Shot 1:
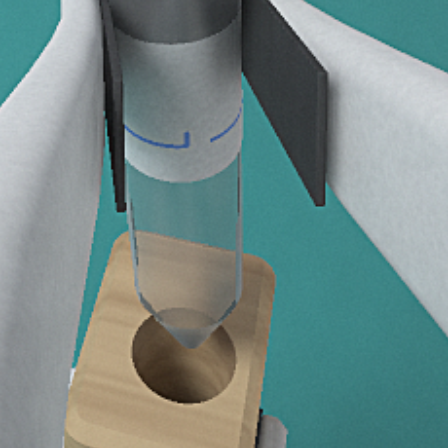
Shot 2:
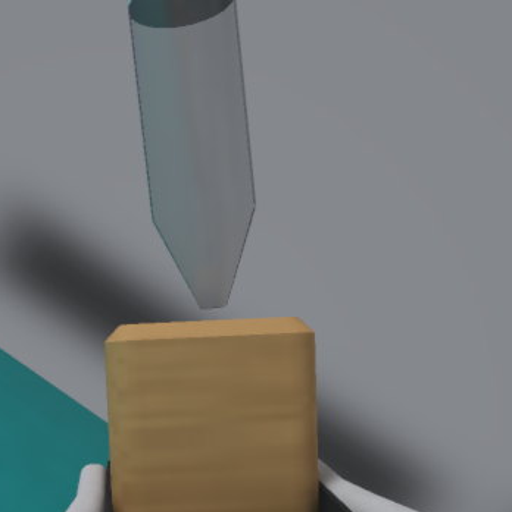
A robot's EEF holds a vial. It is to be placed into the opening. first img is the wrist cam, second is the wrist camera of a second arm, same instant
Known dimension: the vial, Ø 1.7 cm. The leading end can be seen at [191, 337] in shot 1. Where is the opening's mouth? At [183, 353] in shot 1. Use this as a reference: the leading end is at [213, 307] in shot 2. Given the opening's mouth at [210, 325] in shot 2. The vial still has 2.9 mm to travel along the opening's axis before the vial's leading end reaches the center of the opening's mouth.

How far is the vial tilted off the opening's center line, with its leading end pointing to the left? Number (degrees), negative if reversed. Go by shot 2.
-4
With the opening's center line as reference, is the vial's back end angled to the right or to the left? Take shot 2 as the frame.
left
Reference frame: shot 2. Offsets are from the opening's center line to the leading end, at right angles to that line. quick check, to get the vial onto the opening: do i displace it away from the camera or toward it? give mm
toward the camera, 2 mm
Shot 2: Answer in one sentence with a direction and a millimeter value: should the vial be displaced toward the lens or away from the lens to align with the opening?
It should be displaced 2 mm toward the lens.
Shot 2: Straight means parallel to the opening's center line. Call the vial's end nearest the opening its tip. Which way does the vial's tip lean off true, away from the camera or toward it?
Away
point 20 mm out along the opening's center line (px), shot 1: [188, 279]
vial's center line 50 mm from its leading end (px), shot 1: [179, 125]
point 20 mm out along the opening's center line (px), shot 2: [205, 200]
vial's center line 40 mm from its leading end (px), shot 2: [187, 56]
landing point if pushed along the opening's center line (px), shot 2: [214, 325]
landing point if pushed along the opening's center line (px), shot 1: [190, 347]
